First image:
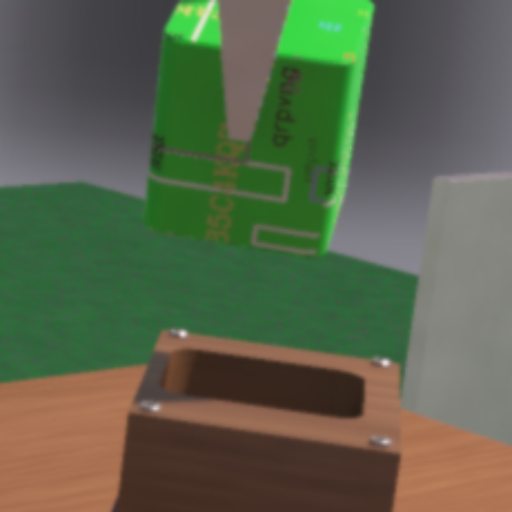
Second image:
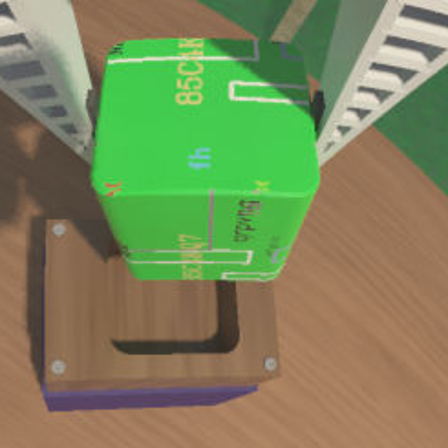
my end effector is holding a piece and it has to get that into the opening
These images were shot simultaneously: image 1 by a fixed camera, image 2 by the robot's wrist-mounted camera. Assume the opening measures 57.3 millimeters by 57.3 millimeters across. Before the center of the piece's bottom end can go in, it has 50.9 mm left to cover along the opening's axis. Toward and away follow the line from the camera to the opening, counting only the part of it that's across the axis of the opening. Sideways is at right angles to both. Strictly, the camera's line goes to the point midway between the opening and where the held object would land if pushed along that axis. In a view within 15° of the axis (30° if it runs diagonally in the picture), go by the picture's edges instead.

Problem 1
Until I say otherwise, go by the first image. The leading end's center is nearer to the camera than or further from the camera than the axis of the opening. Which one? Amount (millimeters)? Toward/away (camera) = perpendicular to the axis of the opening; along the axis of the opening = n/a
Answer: 0 mm
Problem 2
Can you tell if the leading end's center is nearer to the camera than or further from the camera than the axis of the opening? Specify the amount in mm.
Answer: 0 mm
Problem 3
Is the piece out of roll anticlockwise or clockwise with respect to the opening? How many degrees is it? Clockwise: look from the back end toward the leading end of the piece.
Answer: 4 deg clockwise
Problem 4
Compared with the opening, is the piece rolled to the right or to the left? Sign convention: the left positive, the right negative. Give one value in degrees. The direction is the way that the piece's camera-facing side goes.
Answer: 4
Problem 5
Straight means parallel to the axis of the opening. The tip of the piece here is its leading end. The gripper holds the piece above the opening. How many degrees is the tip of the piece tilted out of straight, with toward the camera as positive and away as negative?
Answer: -16°
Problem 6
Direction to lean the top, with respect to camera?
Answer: Away from the camera.
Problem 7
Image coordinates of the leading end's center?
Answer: [244, 207]
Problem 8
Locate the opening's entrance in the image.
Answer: [263, 382]
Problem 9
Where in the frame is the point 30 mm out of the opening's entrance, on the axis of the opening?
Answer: [277, 282]
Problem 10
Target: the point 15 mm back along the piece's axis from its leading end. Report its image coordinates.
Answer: [251, 160]
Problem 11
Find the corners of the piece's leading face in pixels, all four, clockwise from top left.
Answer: [174, 158], [343, 185], [321, 260], [142, 229]
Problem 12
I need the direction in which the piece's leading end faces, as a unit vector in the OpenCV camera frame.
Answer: [-0.01, 0.88, 0.47]
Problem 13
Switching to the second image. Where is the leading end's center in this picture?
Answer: [204, 212]
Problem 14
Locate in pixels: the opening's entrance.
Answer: [174, 290]
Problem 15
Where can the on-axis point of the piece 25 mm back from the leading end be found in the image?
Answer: [205, 175]
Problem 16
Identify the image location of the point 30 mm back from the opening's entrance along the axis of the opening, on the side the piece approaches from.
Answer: [192, 264]
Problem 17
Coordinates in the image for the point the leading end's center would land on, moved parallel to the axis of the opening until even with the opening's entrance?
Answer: [172, 265]
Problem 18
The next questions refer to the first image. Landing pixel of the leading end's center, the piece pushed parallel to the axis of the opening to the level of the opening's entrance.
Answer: [222, 376]
